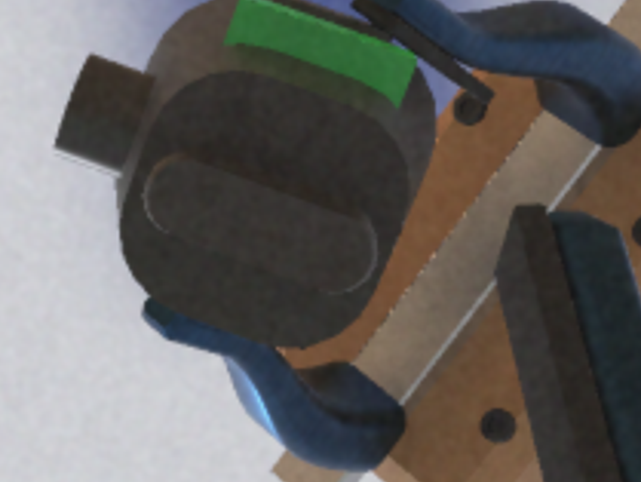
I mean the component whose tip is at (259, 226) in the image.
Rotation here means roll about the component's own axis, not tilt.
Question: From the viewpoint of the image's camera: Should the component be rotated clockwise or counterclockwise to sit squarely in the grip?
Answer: clockwise
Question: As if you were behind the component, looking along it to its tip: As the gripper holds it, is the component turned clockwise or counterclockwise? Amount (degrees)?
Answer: clockwise, 14.6°
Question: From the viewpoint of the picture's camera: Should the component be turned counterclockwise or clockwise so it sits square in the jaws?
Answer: clockwise
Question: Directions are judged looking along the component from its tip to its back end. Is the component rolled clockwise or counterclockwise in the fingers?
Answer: counterclockwise
